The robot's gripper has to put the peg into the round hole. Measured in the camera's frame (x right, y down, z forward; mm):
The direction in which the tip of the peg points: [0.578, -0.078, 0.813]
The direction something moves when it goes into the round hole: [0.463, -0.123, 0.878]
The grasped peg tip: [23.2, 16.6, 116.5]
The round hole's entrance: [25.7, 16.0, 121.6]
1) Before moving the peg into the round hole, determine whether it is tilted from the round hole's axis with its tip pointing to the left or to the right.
Right
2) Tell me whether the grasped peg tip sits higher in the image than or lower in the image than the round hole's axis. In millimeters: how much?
0 mm
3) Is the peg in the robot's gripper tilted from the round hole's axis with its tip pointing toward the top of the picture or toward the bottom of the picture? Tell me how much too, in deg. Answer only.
2° down
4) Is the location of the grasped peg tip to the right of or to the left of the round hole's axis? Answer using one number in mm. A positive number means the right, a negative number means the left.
0
